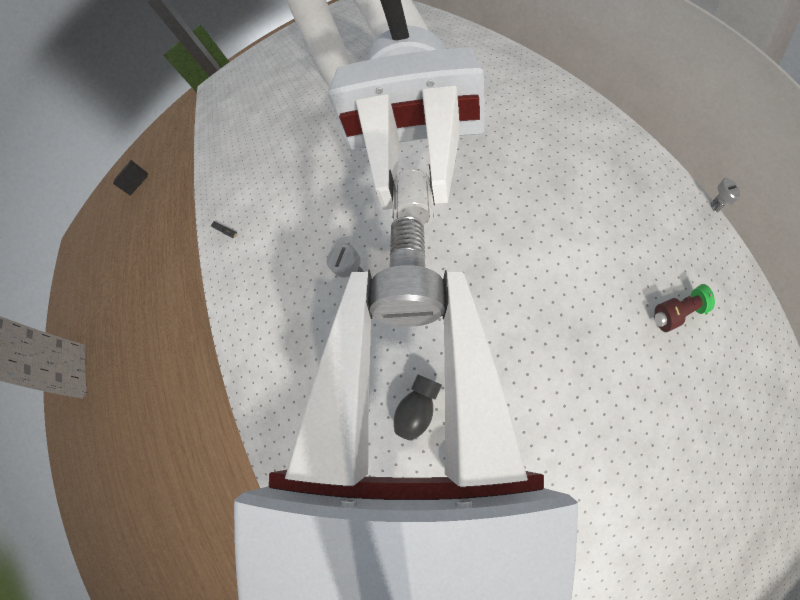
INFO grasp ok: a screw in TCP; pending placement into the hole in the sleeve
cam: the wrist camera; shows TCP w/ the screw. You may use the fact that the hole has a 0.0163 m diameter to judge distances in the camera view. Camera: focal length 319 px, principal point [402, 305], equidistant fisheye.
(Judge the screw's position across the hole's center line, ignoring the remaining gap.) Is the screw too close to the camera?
Yes.
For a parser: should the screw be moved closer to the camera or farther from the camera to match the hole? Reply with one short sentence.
It should be moved farther from the camera.
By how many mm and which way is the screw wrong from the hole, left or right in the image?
2.8 mm left
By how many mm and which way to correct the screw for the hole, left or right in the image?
2.8 mm right
